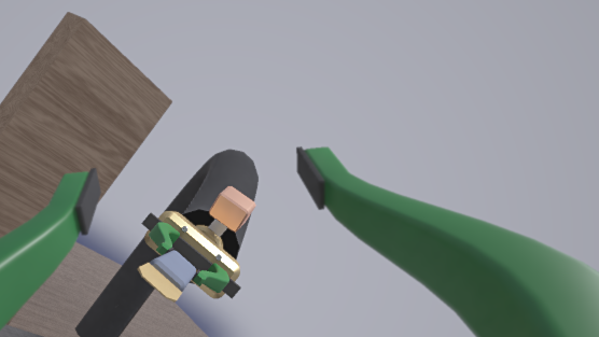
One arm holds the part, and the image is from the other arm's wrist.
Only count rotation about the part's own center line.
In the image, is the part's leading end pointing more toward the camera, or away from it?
toward

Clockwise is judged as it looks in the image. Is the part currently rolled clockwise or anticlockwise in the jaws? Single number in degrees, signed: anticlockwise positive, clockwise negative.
-2

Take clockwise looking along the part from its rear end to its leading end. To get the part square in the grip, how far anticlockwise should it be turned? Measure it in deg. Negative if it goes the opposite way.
-2
